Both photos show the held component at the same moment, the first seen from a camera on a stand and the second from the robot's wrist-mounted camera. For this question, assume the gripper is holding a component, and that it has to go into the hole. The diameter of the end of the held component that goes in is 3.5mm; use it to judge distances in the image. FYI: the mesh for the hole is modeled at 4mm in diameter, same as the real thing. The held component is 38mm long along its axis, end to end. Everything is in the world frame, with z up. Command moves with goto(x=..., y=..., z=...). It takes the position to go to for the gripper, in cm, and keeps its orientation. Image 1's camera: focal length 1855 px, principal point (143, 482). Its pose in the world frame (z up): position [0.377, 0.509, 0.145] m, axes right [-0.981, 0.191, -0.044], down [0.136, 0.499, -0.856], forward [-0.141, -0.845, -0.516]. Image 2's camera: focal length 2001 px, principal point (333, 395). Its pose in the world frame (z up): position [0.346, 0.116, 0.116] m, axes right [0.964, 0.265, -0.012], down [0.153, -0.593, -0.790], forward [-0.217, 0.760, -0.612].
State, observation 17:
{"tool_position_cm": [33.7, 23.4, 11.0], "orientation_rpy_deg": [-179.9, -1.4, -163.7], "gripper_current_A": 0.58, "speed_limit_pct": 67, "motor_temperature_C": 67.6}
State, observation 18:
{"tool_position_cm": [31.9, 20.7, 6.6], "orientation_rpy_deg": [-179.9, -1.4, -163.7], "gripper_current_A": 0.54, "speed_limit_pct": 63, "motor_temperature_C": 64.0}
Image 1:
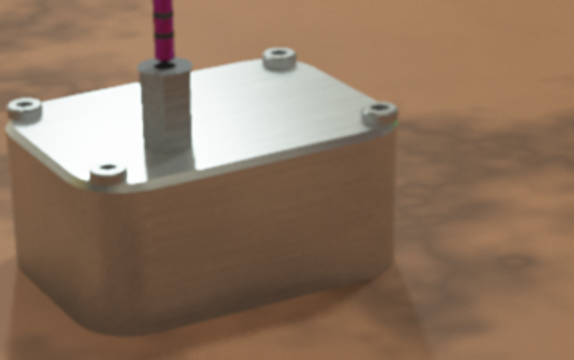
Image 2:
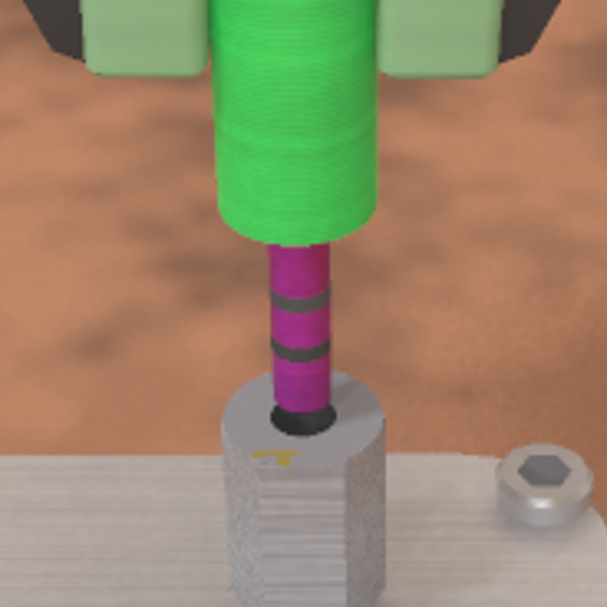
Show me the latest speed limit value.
63%
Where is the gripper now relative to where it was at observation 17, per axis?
[-1.8, -2.7, -4.4]
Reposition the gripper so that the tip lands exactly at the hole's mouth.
goto(x=31.9, y=20.7, z=6.5)
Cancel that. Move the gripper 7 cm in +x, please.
goto(x=38.9, y=20.7, z=6.6)
